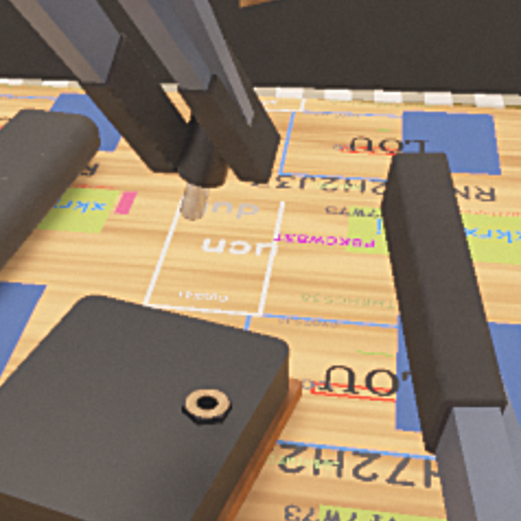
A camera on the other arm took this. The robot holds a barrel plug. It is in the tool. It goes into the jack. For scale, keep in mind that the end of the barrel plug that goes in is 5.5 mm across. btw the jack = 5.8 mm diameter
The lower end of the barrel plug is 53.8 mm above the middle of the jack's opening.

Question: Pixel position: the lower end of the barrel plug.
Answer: [190, 215]
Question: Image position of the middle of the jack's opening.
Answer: [207, 402]
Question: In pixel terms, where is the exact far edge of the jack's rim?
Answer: [206, 395]
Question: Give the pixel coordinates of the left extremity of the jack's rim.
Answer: [195, 403]
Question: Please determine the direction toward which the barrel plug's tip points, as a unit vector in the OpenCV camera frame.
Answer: [-0.21, 0.82, 0.53]
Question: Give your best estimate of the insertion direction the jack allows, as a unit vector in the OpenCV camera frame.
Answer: [0.03, 0.85, 0.52]
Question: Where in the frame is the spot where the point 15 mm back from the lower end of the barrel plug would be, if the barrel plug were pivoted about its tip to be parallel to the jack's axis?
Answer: [189, 157]
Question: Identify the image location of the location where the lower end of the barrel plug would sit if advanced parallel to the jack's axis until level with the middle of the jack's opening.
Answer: [194, 398]
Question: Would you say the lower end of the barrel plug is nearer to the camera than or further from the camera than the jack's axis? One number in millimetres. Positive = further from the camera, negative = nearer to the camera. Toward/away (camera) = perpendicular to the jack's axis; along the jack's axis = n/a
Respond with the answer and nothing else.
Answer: 1.7
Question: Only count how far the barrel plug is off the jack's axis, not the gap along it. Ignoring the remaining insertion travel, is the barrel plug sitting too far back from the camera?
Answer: Yes.
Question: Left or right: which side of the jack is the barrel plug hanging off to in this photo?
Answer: left
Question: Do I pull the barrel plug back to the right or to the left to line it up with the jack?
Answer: right
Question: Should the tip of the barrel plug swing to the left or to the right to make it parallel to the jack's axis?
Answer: right
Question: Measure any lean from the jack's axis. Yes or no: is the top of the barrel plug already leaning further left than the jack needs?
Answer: no
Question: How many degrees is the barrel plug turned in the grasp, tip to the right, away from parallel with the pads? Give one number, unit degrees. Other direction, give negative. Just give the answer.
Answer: -18
